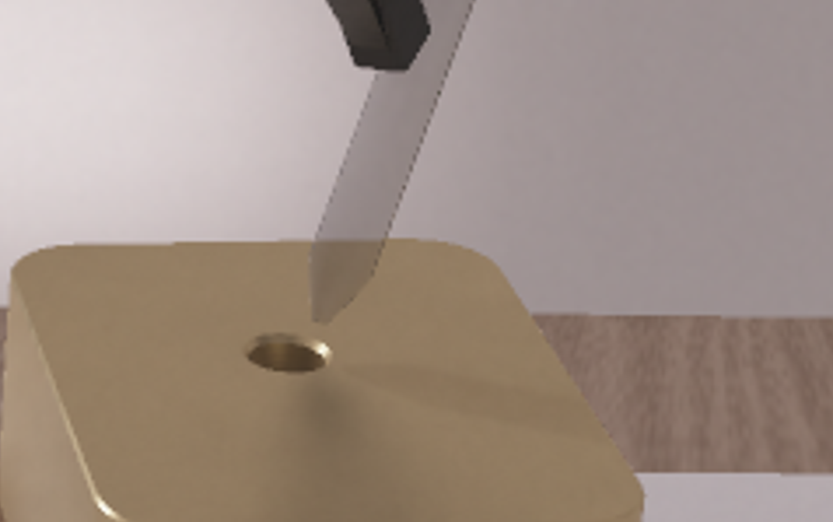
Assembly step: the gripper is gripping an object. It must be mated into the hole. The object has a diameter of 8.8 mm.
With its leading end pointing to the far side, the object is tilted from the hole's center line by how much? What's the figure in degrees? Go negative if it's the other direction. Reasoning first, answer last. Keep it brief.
If it were straight, the object would be seen about 65° from end-on
It's seen about 97° from end-on
Its rear end leans 97 - 65 = 32° to the far side, so its leading end points to the near side
Answer: -32
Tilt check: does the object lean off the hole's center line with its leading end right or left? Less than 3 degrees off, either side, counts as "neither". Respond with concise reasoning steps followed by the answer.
Leading end at [319, 323]
30 mm back along its center line: [397, 112]
If it were straight, that would be at [339, 112]
The difference has a component of 59.0 px right
At about 7.71 px/mm, that's 59.0 / 7.71 = 7.7 mm
Its rear end leans asin(7.7 / 30) = 15° that way, so its leading end points left
Answer: Left
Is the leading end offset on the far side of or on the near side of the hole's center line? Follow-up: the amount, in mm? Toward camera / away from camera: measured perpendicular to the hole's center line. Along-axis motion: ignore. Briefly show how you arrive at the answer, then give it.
Leading end at [319, 323], hole at [287, 352]
Gap along the axis ≈ 4.4 mm
Pushed straight in, it lands at [316, 353]
Its miss has a component of 2.1 px to the far side
Scale that way ≈ 3.22 px/mm
Offset = 2.1 / 3.22 = 0.7 mm
Answer: 0.7 mm to the far side
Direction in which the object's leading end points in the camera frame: [-0.35, 0.93, -0.08]
